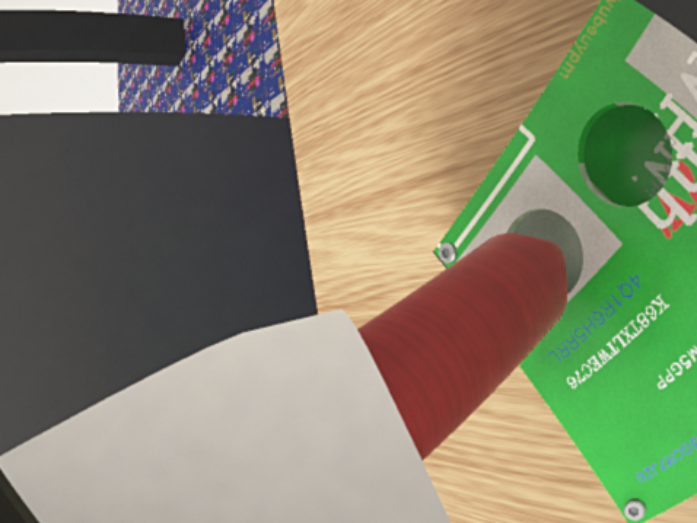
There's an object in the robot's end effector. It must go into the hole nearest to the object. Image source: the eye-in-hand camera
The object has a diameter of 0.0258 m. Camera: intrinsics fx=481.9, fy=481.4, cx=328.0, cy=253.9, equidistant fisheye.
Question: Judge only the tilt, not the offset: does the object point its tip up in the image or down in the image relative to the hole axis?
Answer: up

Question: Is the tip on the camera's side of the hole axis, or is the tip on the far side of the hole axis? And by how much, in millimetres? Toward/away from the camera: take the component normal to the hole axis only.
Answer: 6.4 mm to the camera's side

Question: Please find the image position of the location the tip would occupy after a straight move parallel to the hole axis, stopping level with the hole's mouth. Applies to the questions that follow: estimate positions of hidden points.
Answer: (561, 255)

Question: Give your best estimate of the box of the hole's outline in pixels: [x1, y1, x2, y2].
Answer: [502, 209, 583, 302]

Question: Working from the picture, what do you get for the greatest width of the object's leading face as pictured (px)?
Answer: 41

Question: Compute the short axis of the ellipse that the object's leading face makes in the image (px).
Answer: 32

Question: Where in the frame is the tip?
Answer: (546, 258)

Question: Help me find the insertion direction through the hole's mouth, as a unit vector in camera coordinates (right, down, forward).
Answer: [0.80, -0.10, 0.60]

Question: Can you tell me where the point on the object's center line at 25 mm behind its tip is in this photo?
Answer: (498, 302)

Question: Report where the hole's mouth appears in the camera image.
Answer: (541, 256)

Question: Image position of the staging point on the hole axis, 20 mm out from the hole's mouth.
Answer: (504, 264)

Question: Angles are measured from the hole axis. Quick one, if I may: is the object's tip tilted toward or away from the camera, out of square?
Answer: Toward

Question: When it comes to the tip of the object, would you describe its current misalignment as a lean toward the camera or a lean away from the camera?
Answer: Toward

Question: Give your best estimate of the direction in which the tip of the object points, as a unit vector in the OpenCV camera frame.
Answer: [0.75, -0.39, 0.54]

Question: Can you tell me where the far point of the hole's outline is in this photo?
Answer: (503, 265)
